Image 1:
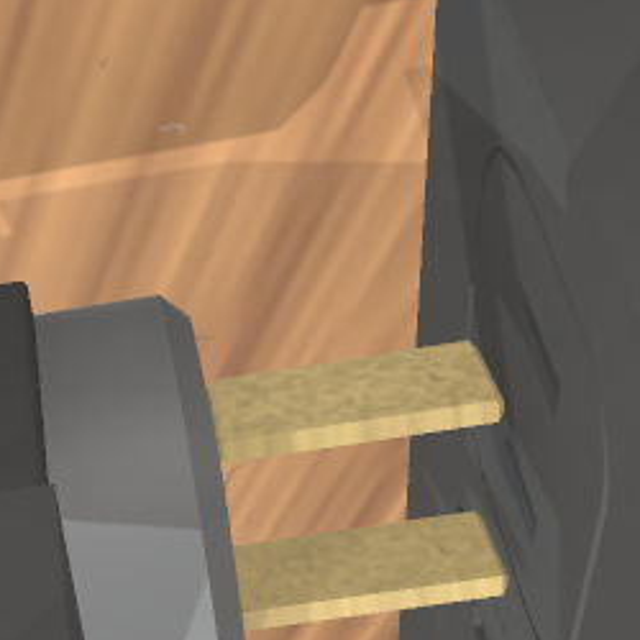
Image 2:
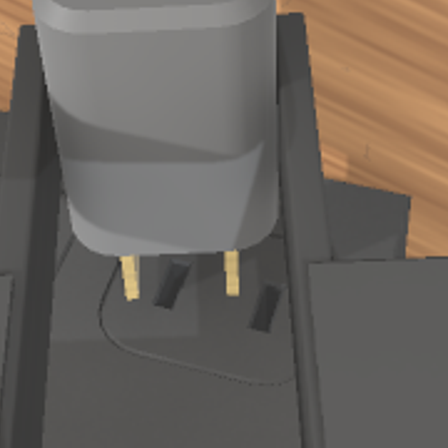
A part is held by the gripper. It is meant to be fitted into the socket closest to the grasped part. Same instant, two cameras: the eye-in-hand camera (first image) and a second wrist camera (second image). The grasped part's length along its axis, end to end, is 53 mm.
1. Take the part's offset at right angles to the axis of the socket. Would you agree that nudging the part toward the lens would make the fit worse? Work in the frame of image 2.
No
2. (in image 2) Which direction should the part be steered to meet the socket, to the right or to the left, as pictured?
It should be steered to the right.
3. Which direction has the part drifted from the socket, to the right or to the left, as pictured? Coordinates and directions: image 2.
It has drifted to the left.
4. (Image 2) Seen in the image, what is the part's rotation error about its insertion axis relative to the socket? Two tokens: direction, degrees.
anticlockwise 19
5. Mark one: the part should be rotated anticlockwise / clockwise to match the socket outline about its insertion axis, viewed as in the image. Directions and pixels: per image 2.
clockwise
